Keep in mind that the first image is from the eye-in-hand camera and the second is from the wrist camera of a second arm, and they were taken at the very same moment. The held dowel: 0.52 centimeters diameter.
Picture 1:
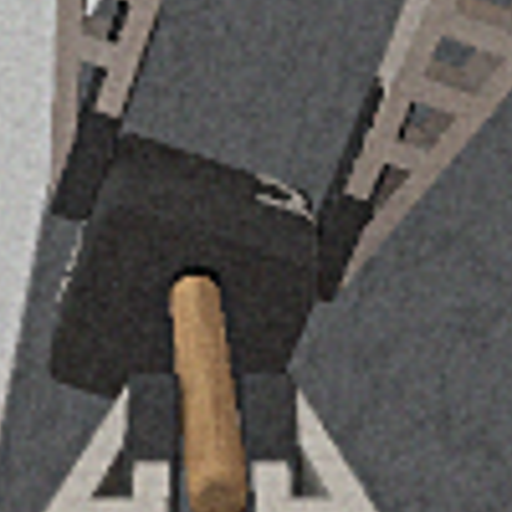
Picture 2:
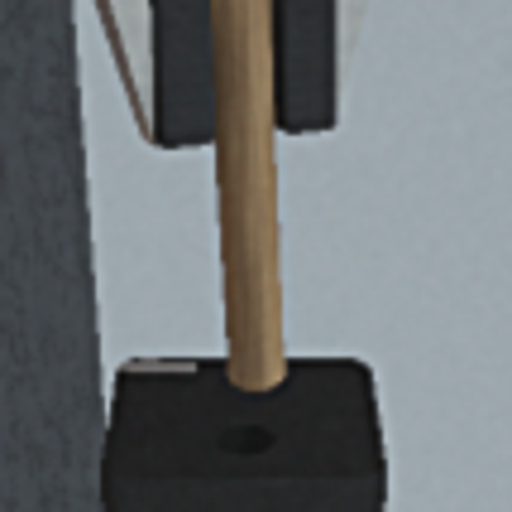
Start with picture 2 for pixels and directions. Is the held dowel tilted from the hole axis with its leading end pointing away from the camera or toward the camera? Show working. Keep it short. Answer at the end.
Leading end at [256, 379]
30 mm back along its center line: [240, 63]
If it were straight, that would be at [258, 58]
The difference has a component of 4.5 px toward the camera
At about 3.58 px/mm, that's 4.5 / 3.58 = 1.3 mm
Its tail end leans asin(1.3 / 30) = 2° that way, so its leading end points away from the camera
So: away
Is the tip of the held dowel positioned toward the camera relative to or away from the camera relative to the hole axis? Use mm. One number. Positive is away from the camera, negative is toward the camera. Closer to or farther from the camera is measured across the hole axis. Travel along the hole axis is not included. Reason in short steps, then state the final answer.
Picture 2: leading end at [256, 379], hole at [245, 439]
Picture 1: leading end at [194, 294], hole at [197, 287]
Let g be the gap along the axis, d the offset away from picture 2's camera, and s the offset to the right in picture 2
s ≈ 1.1 mm
In picture 2 it looks 5.4 mm out along the axis: 0.86 g + 0.51 d = 5.4
In picture 1 it looks 0.9 mm out along the axis: 0.43 g + 0.86 d - 0.29 s = 0.9
Solving: g = 7.7 mm, d = -2.4 mm
So: -2.4
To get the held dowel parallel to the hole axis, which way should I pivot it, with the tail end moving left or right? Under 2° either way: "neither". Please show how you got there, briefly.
Leading end at [256, 379]
30 mm back along its center line: [240, 63]
If it were straight, that would be at [258, 58]
The difference has a component of 17.7 px left
At about 12.14 px/mm, that's 17.7 / 12.14 = 1.5 mm
Its tail end leans asin(1.5 / 30) = 3° that way, so its leading end points right
So: right
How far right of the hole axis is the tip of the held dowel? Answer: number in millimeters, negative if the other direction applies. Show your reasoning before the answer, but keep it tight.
Leading end at [256, 379], hole at [245, 439]
Gap along the axis ≈ 7.8 mm
Pushed straight in, it lands at [256, 453]
Its miss has a component of 11.5 px right
Scale that way ≈ 10.51 px/mm
Offset = 11.5 / 10.51 = 1.1 mm
So: 1.1
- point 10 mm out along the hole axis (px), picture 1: [196, 326]
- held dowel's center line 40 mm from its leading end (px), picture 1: [217, 484]
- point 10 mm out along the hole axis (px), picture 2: [245, 345]
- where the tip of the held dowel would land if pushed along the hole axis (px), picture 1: [195, 265]
